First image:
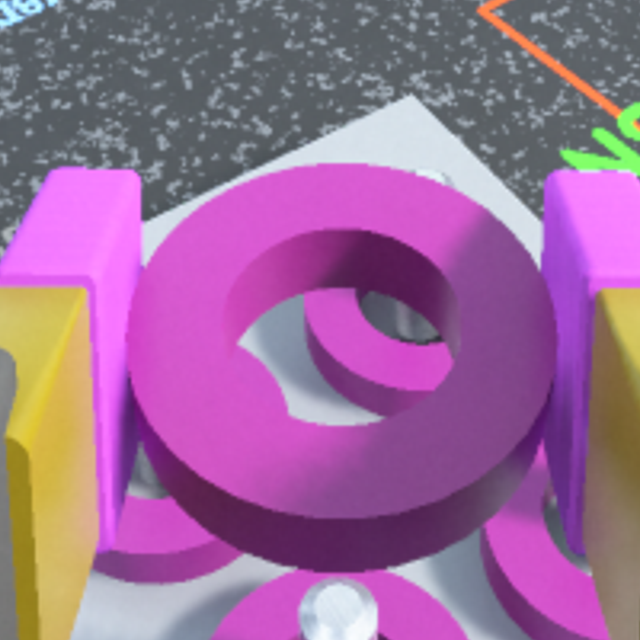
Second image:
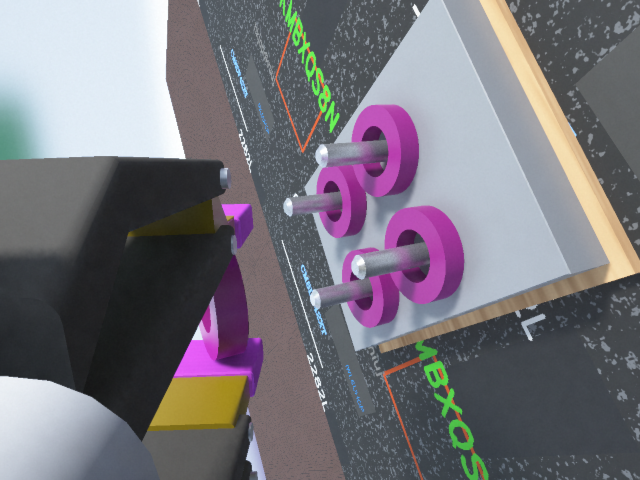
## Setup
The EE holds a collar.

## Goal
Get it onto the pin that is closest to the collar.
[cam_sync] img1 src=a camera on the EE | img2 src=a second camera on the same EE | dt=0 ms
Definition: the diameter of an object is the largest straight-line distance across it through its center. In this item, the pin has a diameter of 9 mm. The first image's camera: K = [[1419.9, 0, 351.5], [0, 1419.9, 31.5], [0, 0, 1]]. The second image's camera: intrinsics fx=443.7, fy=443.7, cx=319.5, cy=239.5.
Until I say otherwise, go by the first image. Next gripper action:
It's lined up and straight, so push it straight on.
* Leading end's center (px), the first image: (341, 379)
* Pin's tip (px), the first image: (338, 606)
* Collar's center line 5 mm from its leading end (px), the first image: (341, 346)
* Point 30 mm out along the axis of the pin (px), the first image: (336, 462)
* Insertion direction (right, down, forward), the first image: [0.00, 0.75, 0.67]
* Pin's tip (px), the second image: (354, 268)
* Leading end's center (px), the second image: (230, 293)
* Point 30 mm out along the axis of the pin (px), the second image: (277, 284)
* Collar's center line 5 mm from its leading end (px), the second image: (214, 296)
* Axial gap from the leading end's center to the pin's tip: 46.1 mm
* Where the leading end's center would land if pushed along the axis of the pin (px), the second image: (356, 267)
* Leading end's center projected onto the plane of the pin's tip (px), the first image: (342, 618)
